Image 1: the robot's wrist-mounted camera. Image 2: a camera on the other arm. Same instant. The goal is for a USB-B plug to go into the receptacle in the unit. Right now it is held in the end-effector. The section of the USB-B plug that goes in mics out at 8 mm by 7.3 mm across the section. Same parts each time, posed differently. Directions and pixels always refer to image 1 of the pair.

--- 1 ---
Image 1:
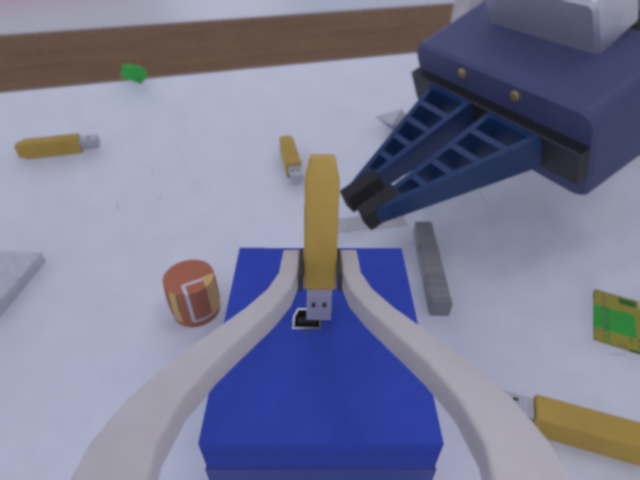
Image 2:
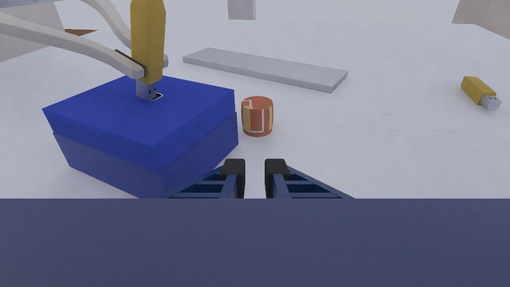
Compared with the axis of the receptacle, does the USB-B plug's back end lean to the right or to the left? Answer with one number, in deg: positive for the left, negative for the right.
-2
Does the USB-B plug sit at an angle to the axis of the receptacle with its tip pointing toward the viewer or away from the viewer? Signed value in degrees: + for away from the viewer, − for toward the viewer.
-20
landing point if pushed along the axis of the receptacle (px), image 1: (318, 318)

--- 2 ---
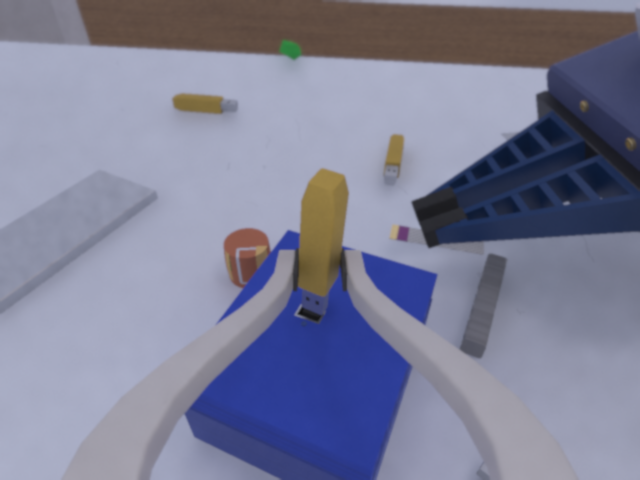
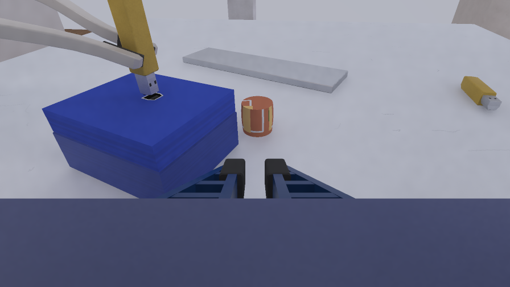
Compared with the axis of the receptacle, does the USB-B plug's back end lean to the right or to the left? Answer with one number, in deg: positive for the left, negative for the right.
-3
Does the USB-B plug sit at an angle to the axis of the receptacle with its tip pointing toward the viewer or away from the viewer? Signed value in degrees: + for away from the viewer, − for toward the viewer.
0
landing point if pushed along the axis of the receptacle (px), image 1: (316, 310)
